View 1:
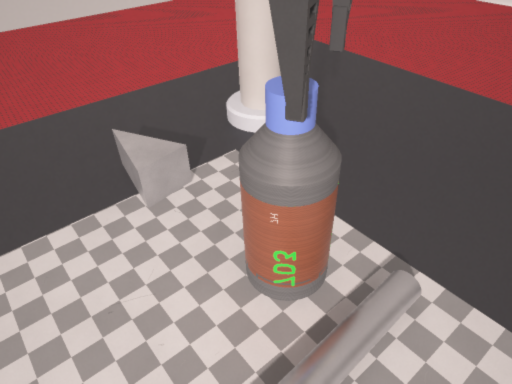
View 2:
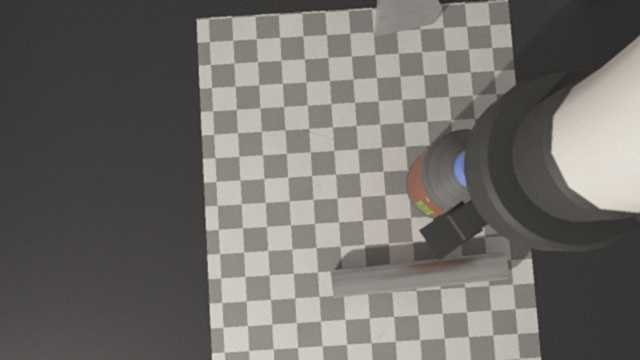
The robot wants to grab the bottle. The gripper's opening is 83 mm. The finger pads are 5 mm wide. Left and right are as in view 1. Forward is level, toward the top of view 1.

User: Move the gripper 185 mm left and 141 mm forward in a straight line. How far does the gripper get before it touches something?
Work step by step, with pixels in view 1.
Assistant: Path of the gripper's tip: [319, 78] to [65, 16]
Height above the table: 151 mm to 151 mm
Nothing is in the way.
Answer: All the way
